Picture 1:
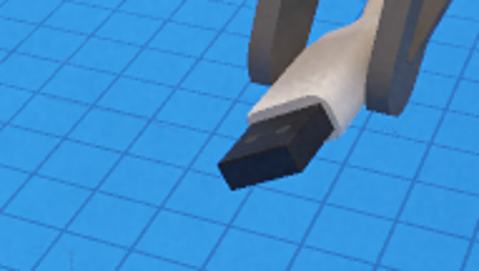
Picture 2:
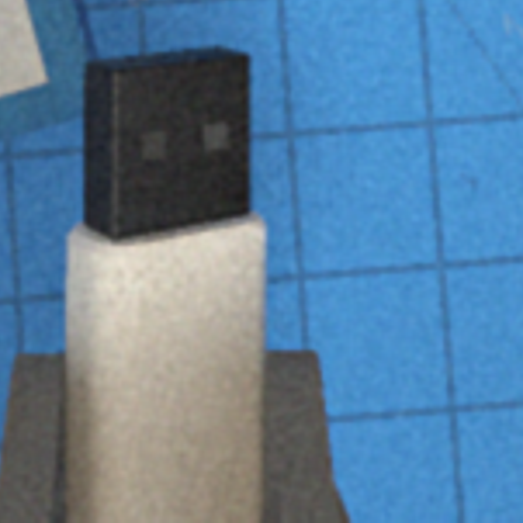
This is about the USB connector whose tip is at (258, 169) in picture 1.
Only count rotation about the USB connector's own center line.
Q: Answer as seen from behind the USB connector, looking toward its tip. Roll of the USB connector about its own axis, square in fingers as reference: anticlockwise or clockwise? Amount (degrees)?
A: clockwise, 32°

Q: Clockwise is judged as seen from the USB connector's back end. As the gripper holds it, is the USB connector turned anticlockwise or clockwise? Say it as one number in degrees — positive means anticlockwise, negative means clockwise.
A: -32

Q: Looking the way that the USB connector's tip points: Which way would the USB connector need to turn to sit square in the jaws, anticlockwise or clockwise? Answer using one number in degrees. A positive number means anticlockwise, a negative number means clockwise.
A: +32

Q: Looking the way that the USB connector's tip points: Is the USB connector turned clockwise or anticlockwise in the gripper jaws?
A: clockwise
